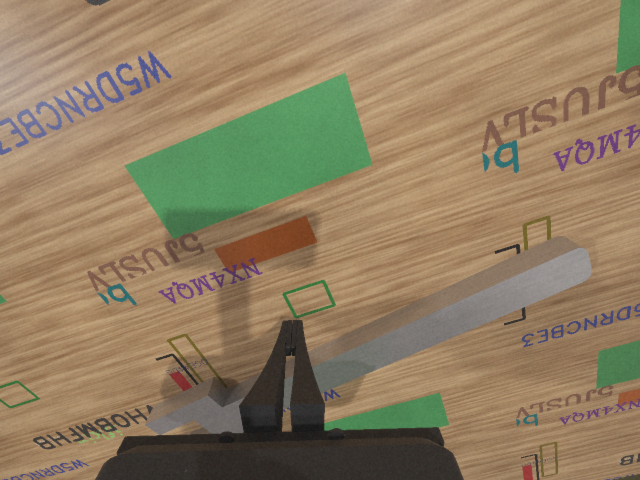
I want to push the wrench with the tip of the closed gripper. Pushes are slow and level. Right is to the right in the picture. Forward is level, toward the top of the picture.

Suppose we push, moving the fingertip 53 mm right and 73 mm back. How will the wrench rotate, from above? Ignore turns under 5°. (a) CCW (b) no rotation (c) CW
c

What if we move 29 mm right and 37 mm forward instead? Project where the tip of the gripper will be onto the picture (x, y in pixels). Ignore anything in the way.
(353, 260)

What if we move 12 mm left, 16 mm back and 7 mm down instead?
(273, 337)

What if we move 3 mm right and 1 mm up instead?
(299, 324)

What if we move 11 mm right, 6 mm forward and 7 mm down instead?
(315, 304)

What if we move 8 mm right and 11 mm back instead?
(309, 339)

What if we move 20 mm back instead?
(294, 352)

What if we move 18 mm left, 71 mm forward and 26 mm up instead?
(224, 211)
